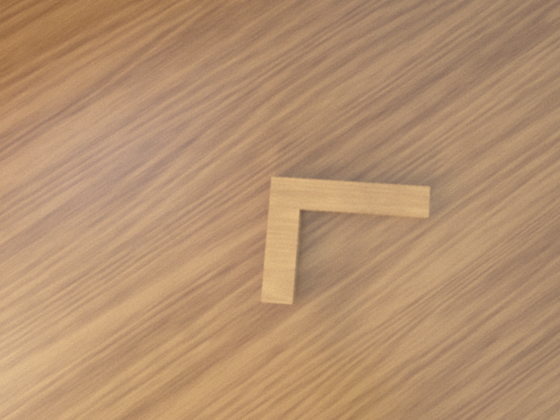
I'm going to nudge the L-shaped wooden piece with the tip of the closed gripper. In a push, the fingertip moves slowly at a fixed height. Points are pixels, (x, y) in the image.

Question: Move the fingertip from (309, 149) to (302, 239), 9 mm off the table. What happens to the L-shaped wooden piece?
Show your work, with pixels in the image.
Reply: In the image, it goes mostly down.
The center of mass is at (325, 218).
The push's line passes left of the center of mass.
Pushing down, left of the center of mass, turns it counterclockwise.
Answer: It slides, and turns counterclockwise by about 30° (seen from above).
